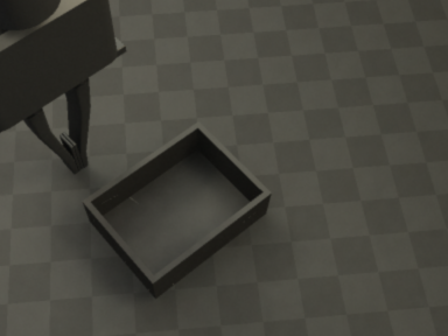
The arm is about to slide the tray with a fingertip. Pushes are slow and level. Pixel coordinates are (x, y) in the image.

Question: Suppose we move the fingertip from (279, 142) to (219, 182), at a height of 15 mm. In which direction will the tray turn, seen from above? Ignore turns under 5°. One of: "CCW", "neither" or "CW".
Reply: neither
